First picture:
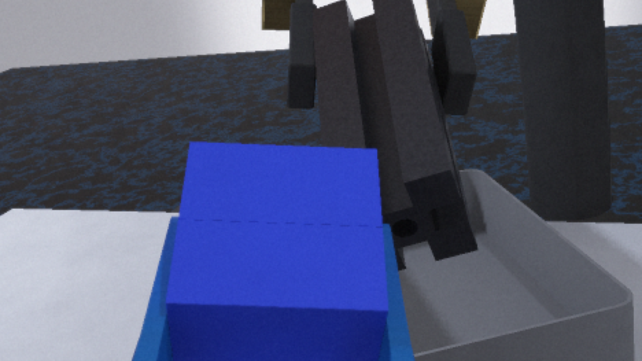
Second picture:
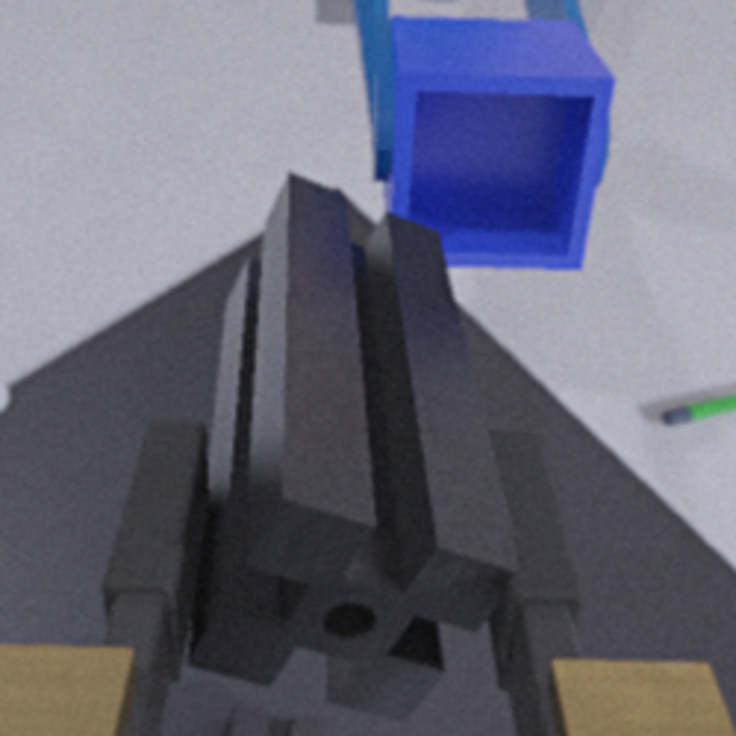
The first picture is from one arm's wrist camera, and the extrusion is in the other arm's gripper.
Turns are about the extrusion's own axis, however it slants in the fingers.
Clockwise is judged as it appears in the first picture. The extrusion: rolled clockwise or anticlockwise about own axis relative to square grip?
Anticlockwise

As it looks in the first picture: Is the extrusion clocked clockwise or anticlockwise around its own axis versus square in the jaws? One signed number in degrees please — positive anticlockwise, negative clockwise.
23

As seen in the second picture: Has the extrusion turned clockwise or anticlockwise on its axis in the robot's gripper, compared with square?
Clockwise

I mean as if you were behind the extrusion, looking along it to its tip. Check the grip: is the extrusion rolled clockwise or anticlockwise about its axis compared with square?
Clockwise
